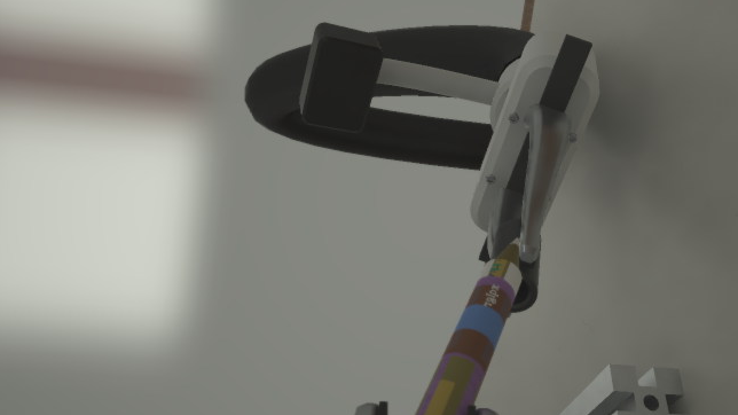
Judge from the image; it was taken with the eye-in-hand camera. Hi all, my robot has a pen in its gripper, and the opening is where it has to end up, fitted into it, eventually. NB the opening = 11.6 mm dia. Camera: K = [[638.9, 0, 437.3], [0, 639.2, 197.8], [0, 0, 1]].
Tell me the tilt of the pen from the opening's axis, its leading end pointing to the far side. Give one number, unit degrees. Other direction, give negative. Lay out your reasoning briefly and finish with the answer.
Leading end at (517,239)
50 mm back along its center line: (465,360)
If it were straight, that would be at (503,351)
The difference has a component of 17.5 px to the far side
At about 3.27 px/mm, that's 17.5 / 3.27 = 5.4 mm
Its rear end leans asin(5.4 / 50) = 6° that way, so its leading end points to the near side
So: -6
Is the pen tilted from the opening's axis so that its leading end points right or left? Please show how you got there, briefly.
Leading end at (517,239)
50 mm back along its center line: (465,360)
If it were straight, that would be at (503,351)
The difference has a component of 36.0 px left
At about 4.29 px/mm, that's 36.0 / 4.29 = 8.4 mm
Its rear end leans asin(8.4 / 50) = 10° that way, so its leading end points right
So: right
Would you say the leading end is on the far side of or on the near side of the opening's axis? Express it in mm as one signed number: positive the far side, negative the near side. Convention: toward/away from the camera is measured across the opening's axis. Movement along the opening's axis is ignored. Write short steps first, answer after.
Leading end at (517,239), opening at (511,292)
Gap along the axis ≈ 10.7 mm
Pushed straight in, it lands at (519,221)
Its miss has a component of 70.8 px to the near side
Scale that way ≈ 2.6 px/mm
Offset = 70.8 / 2.6 = 27.2 mm
So: -27.2
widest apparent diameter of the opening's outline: 35 px
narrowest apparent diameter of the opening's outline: 28 px
